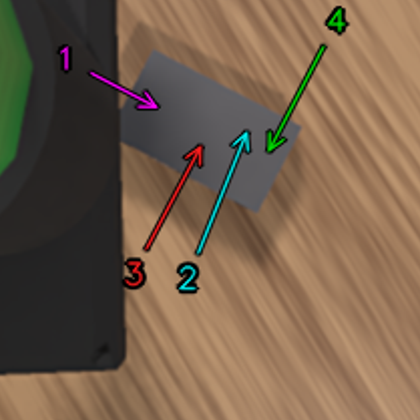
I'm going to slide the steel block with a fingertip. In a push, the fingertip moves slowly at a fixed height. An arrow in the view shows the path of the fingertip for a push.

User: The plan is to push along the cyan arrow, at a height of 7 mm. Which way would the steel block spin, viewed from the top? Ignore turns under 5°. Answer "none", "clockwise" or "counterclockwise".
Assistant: counterclockwise
